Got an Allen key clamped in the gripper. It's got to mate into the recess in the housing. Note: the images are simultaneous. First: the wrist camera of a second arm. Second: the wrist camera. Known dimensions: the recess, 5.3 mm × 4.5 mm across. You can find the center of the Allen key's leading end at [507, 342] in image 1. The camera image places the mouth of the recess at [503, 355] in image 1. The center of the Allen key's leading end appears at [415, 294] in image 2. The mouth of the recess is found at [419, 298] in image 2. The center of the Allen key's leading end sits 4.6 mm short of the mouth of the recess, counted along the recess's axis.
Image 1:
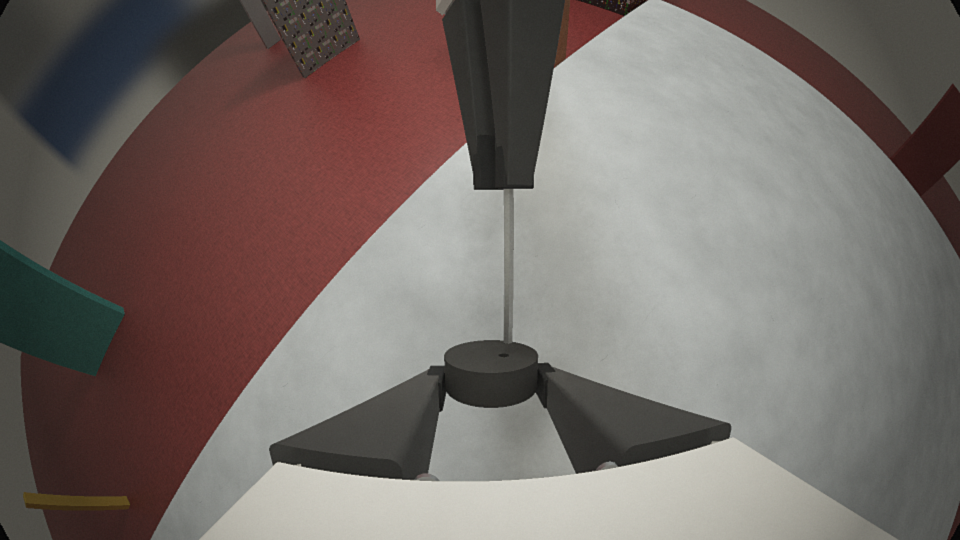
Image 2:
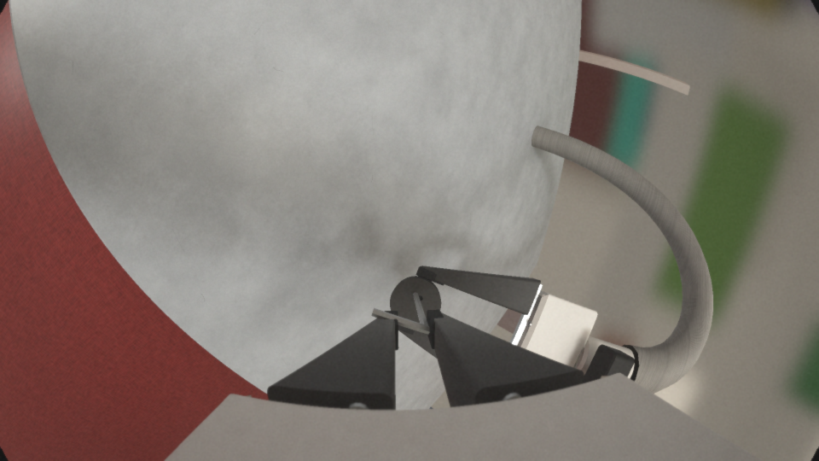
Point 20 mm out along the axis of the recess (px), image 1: [503, 312]
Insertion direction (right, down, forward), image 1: [0.01, 0.99, 0.10]
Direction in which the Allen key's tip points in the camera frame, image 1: [0.01, 0.98, 0.21]
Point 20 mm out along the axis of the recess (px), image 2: [419, 303]
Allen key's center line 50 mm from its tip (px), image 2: [420, 312]
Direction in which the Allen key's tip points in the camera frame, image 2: [-0.04, 0.00, 1.00]
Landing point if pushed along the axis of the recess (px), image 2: [415, 293]
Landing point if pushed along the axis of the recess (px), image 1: [507, 351]

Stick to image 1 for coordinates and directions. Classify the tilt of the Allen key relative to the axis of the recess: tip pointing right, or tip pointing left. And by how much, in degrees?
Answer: 0°

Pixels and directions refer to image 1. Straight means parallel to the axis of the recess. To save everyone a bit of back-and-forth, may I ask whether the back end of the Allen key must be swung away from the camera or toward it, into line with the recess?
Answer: Away

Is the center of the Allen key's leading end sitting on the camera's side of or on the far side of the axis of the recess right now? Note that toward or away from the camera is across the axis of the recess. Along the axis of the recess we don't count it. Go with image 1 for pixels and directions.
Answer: Far side

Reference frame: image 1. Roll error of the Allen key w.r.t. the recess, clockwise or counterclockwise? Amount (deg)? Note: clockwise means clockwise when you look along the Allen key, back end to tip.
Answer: Hard to tell from this view: probably between 29° clockwise and 14° counterclockwise. A closer look or another angle would help.
